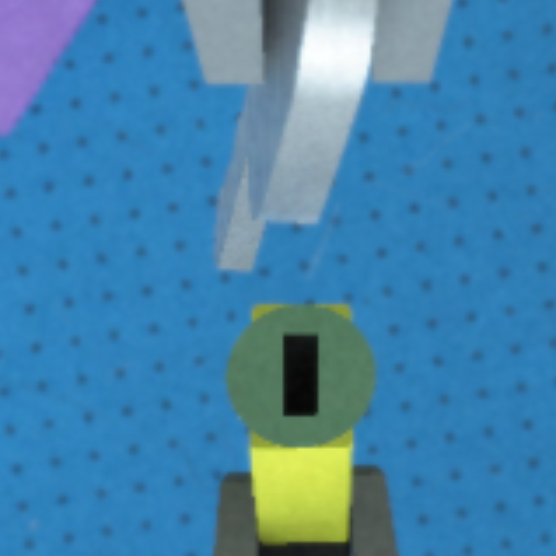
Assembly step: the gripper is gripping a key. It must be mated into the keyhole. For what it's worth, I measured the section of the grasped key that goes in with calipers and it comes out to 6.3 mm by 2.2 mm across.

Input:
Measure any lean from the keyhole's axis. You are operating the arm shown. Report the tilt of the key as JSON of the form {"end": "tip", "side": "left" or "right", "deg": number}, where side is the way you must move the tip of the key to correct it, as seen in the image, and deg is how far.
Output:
{"end": "tip", "side": "right", "deg": 9}
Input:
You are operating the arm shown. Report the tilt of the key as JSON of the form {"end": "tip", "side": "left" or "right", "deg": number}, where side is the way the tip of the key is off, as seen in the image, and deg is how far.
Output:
{"end": "tip", "side": "left", "deg": 9}
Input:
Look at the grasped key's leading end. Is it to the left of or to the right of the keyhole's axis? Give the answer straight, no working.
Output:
left
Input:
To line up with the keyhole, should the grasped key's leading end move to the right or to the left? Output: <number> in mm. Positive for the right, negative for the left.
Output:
4.7
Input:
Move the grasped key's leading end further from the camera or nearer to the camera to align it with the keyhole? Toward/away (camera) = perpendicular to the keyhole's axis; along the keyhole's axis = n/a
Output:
further
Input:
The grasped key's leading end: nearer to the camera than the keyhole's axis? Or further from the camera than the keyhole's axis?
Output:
nearer
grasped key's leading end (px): (230, 247)
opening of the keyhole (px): (301, 374)
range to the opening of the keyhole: 16.5 cm
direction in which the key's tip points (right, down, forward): [-0.19, 0.60, 0.78]
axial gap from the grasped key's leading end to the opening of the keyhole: 29.5 mm
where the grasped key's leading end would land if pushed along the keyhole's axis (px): (244, 407)
